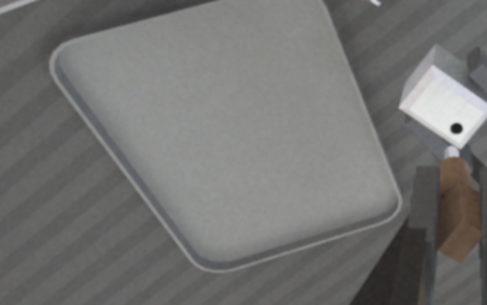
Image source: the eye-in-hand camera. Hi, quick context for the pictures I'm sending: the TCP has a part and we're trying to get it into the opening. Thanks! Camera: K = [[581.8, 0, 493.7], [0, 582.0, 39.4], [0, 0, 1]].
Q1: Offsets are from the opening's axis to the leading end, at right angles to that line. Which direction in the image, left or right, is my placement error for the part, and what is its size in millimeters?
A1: Left, 1.2 mm
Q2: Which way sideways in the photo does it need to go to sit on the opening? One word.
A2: right
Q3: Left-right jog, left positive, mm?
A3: -1.2 mm
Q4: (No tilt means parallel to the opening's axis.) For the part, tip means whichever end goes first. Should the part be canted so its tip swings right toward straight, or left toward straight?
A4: Right
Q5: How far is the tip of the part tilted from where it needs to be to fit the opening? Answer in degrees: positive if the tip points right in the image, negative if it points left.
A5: -4°
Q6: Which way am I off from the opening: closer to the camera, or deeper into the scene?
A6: Closer to the camera.
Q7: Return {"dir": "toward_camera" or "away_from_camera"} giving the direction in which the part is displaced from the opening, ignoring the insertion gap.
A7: {"dir": "toward_camera"}
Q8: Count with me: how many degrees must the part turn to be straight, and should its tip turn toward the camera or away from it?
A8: 2 degrees, toward the camera.
